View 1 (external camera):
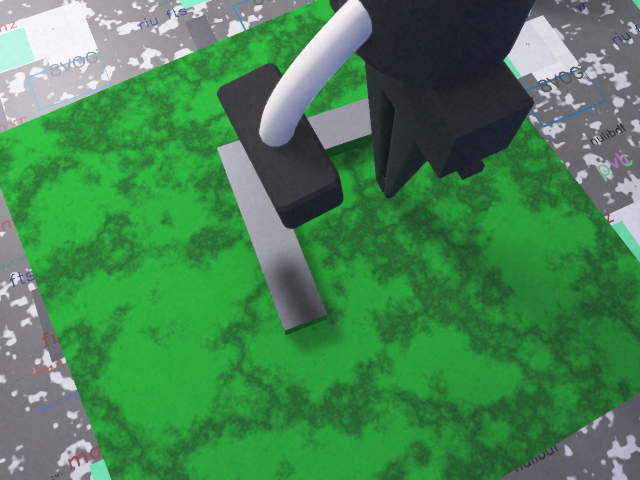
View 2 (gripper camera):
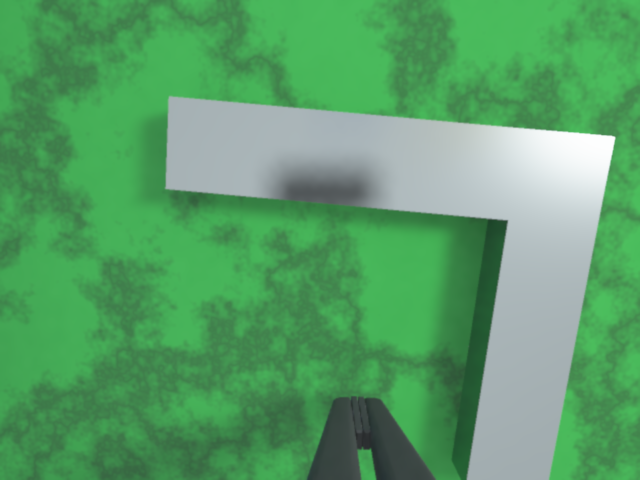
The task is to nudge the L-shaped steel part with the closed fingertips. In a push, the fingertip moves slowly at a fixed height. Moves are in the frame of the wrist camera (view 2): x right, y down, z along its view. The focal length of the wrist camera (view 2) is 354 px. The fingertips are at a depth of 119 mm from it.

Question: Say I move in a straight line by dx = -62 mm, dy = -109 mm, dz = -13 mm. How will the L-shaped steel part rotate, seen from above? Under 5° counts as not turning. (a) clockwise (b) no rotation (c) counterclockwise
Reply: a
